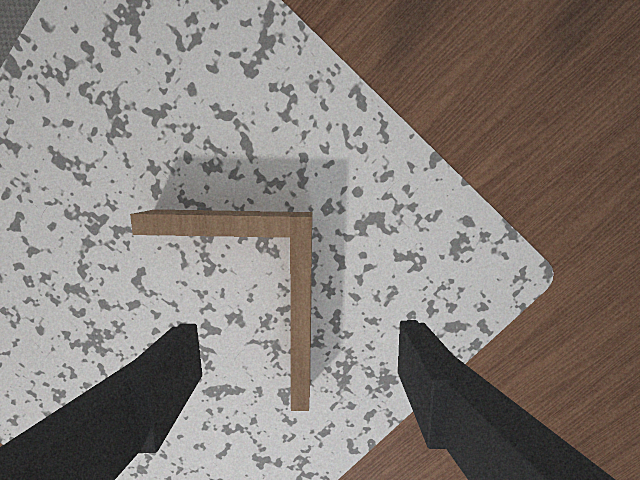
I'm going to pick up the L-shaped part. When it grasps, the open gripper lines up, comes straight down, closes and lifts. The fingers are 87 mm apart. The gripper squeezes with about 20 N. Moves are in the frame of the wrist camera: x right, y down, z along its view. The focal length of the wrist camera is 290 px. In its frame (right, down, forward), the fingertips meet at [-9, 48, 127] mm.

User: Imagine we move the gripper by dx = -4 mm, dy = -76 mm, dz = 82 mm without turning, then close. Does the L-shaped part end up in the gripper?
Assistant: No.

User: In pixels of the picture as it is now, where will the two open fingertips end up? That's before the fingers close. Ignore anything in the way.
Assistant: [241, 201] and [361, 199]

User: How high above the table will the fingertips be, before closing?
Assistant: 14 mm

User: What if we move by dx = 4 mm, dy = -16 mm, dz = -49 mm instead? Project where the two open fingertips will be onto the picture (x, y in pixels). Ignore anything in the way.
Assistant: [139, 361] and [462, 356]

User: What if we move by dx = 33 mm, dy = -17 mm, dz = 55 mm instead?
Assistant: [289, 290] and [427, 287]
